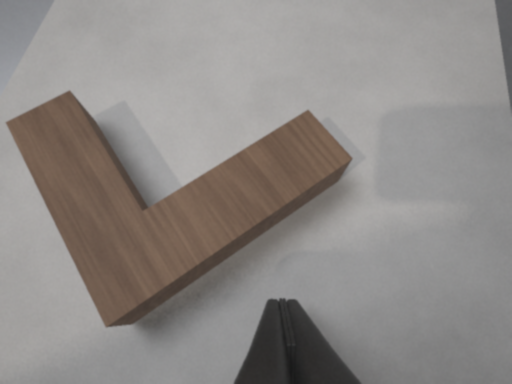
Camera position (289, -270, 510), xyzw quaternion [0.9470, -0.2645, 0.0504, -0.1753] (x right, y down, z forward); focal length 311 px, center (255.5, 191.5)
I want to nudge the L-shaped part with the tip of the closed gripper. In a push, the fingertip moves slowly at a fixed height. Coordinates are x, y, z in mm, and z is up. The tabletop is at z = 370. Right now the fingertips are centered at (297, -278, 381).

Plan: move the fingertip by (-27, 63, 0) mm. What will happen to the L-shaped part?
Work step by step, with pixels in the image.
The push goes from (281, 319) to (150, 219).
In the image, it goes mostly left.
The center of mass is at (168, 198).
The push's line passes below the center of mass.
Pushing left, below the center of mass, turns it clockwise.
Answer: It slides, and turns clockwise by about 15° (seen from above).
